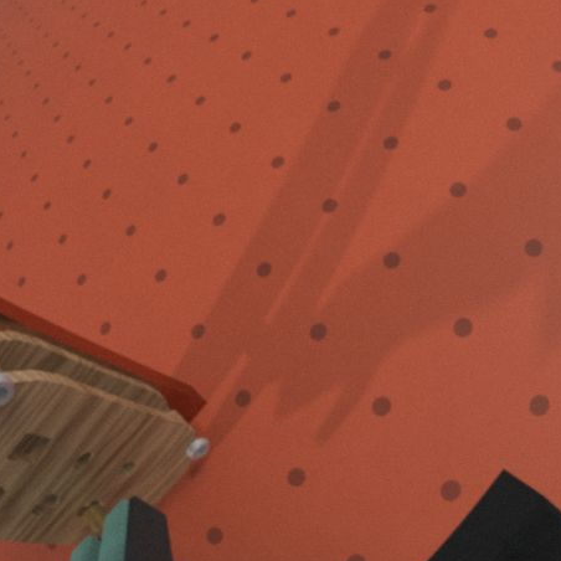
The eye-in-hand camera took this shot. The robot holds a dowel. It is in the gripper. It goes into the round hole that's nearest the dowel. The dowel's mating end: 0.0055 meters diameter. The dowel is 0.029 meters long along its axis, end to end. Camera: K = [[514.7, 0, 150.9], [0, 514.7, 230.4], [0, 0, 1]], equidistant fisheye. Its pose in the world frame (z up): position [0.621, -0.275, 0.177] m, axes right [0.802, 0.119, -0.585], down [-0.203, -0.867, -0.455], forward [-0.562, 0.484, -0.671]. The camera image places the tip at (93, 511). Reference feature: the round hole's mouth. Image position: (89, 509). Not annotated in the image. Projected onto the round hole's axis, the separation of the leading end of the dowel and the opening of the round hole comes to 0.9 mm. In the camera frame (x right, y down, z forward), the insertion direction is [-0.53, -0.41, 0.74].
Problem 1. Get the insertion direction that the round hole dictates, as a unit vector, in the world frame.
[-0.76, 0.65, 0.00]
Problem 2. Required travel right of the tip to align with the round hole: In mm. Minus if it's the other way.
-1
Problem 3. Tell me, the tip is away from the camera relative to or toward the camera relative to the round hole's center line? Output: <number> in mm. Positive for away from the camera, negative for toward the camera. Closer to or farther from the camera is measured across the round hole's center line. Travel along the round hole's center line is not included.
0
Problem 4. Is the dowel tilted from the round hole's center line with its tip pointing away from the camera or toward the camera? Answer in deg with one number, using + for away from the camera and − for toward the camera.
0
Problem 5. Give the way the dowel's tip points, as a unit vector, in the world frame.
[-0.76, 0.65, 0.00]
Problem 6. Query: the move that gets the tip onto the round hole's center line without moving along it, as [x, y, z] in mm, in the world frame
[-0.3, -0.4, 0.2]
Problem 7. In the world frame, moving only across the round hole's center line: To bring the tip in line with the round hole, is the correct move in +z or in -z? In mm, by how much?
0 mm
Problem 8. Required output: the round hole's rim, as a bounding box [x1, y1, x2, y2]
[78, 501, 101, 517]
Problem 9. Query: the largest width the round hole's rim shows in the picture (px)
26
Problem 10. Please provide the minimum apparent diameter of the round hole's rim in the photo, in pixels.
12
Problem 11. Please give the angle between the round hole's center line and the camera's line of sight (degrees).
62
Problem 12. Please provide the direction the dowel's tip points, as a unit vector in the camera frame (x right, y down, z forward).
[-0.53, -0.41, 0.74]
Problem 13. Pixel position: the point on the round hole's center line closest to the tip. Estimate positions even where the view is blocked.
(91, 512)
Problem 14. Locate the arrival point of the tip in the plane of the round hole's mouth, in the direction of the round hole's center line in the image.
(91, 508)
